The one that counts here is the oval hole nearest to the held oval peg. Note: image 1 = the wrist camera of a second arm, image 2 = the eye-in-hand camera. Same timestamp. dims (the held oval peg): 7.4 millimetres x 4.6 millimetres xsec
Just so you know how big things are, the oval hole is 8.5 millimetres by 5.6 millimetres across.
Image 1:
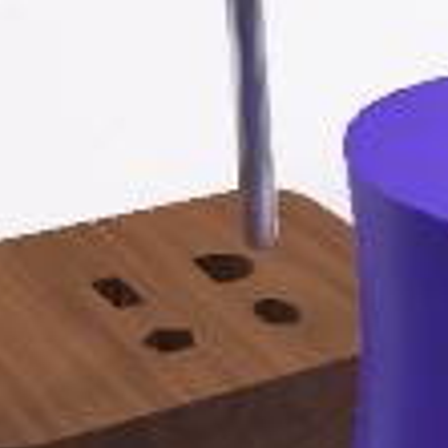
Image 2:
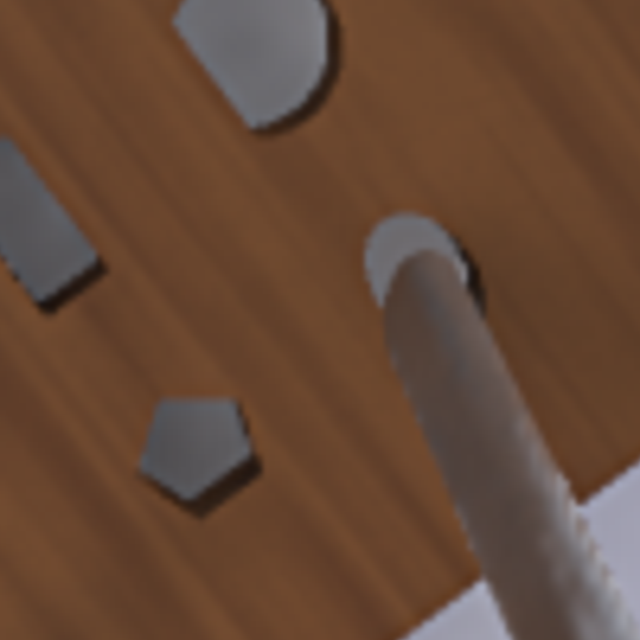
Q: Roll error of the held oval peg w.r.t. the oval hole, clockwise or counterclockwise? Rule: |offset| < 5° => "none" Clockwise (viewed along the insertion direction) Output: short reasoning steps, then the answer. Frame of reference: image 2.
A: Across its leading end, its midline runs from [382, 318] to [467, 314]
Matched to the oval hole, that would run from [389, 341] to [460, 291]
So it's rolled about 35° clockwise
So: clockwise
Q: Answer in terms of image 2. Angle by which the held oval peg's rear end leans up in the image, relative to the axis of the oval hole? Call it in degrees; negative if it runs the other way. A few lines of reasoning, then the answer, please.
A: Leading end at [424, 316]
30 mm back along its center line: [518, 517]
If it were straight, that would be at [534, 415]
The difference has a component of 104.0 px down in the image
At about 21.48 px/mm, that's 104.0 / 21.48 = 4.8 mm
Its rear end leans asin(4.8 / 30) = 9° that way, so its leading end points up in the image
So: -9
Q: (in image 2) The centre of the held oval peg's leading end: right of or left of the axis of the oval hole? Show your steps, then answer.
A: Leading end at [424, 316], oval hole at [426, 282]
Gap along the axis ≈ 11.0 mm
Pushed straight in, it lands at [391, 286]
Its miss has a component of 34.6 px left
Scale that way ≈ 17.9 px/mm
Offset = 34.6 / 17.9 = 1.9 mm
So: left
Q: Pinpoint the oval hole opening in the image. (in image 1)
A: [276, 311]
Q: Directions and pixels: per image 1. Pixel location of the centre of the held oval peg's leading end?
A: [260, 236]
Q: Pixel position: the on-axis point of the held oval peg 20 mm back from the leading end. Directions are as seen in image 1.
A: [251, 99]
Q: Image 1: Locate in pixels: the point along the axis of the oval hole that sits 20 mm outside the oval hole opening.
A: [274, 171]
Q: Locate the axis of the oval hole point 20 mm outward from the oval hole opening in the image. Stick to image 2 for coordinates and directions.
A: [492, 338]
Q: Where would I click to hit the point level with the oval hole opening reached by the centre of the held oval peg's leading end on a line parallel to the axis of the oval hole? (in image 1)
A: [262, 311]
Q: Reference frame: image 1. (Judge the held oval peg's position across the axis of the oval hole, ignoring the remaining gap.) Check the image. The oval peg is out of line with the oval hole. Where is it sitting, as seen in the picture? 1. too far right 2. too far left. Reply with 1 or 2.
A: 2
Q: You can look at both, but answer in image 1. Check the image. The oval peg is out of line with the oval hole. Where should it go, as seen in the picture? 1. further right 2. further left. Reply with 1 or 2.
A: 1
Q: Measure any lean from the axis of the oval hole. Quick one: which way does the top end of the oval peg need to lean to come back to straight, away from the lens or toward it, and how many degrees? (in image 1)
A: Away from the lens, 9°
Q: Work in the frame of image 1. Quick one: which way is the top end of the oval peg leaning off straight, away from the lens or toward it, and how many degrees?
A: Toward the lens, 9°
